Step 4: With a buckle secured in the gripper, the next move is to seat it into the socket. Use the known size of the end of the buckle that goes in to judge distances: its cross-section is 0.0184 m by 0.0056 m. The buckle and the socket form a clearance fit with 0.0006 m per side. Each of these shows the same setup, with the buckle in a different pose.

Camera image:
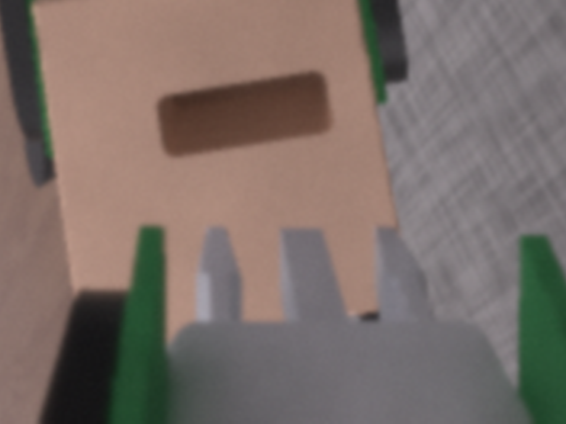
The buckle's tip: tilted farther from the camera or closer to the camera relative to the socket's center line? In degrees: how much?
0°
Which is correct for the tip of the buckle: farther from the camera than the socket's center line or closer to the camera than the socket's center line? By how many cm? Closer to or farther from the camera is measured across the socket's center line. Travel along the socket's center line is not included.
0.4 cm farther
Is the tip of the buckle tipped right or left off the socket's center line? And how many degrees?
2° left
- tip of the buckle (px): (300, 260)

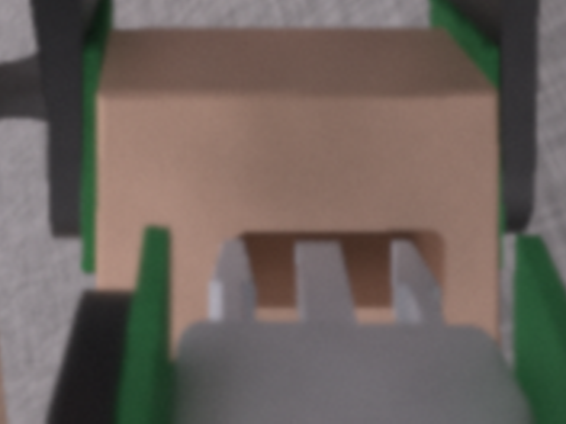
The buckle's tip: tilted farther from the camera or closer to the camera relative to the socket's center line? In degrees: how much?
8° farther
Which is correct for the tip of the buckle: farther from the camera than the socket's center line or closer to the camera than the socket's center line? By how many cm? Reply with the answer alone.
0.3 cm closer
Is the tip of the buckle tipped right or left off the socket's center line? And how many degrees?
2° right
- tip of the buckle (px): (317, 275)

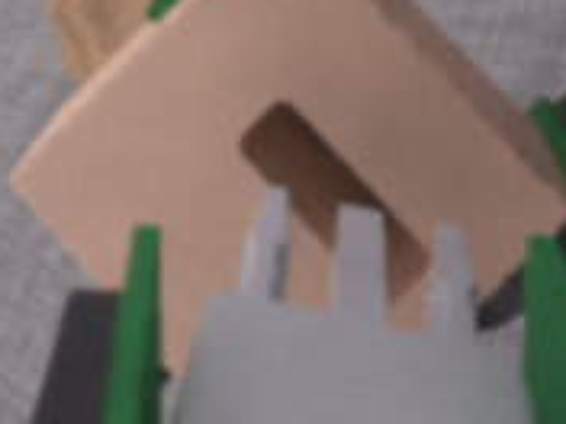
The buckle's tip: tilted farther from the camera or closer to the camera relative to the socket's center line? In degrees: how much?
3° closer
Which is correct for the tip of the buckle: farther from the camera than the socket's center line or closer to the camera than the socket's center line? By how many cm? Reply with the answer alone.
0.0 cm
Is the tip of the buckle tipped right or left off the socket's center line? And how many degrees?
1° right
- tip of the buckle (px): (357, 237)

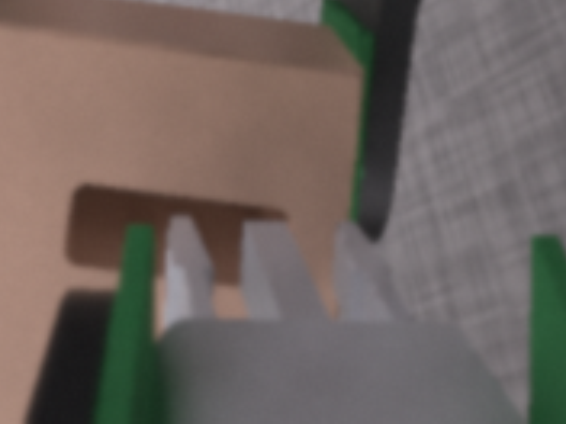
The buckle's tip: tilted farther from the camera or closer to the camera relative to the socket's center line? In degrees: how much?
3° closer
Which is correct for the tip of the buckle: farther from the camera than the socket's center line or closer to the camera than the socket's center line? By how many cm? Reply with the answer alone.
0.2 cm farther
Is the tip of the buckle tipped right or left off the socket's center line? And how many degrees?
5° left
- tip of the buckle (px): (262, 252)

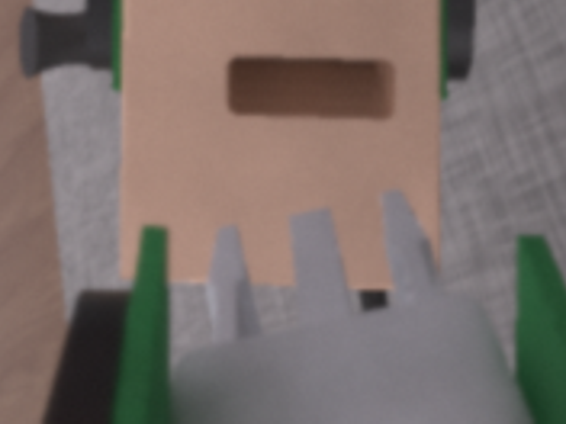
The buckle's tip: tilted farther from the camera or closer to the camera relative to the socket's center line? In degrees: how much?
0°
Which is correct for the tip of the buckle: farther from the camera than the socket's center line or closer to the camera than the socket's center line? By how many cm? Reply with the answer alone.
0.2 cm farther
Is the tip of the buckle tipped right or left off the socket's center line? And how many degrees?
0°
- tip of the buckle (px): (316, 240)
